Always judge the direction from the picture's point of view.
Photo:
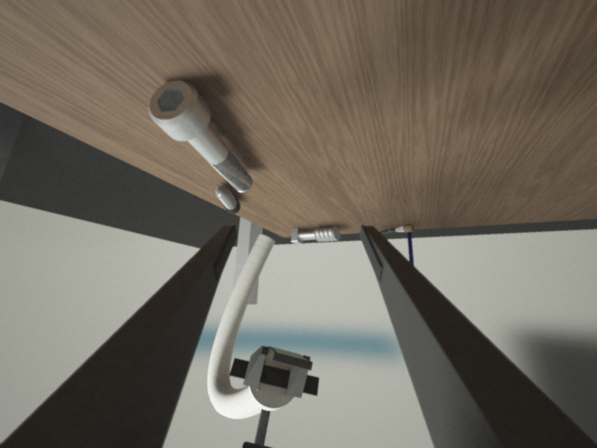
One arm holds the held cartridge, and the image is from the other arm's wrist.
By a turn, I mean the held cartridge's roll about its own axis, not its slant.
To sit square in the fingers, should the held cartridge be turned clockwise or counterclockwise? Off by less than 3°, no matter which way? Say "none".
none
